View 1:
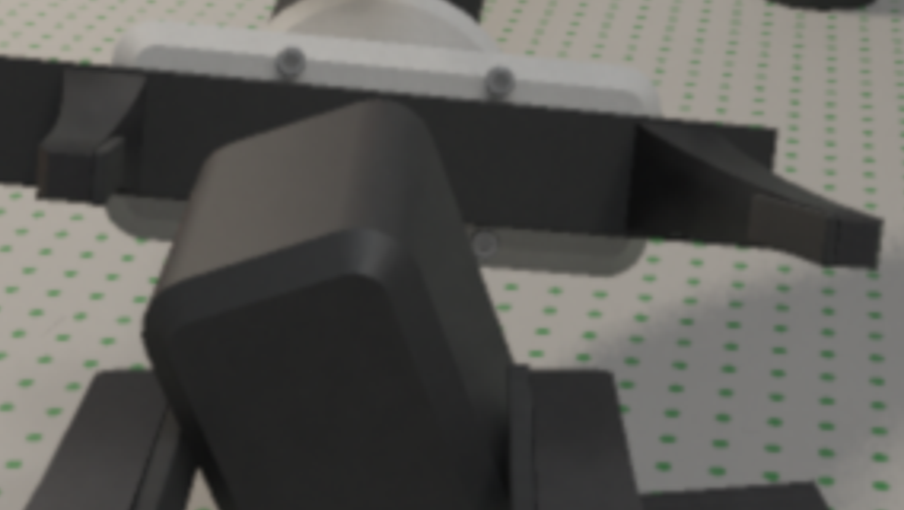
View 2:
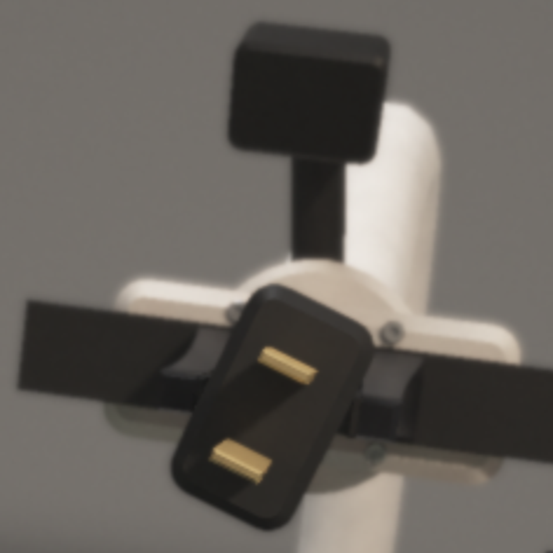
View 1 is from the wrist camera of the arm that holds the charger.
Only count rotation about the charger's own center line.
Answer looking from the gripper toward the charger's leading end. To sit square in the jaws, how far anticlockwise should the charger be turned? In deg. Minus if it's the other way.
-19

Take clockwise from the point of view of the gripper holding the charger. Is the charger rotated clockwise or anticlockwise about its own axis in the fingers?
anticlockwise
